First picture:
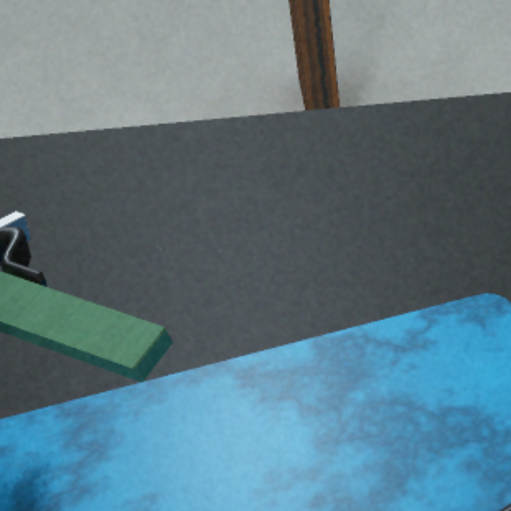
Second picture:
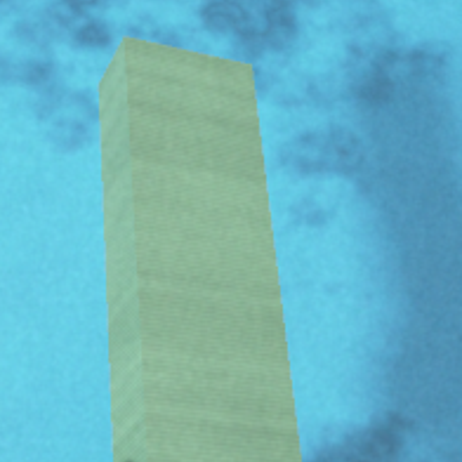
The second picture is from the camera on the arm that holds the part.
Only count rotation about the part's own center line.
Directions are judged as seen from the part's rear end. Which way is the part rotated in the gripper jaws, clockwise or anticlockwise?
clockwise
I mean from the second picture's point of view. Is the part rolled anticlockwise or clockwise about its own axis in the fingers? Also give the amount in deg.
19° clockwise
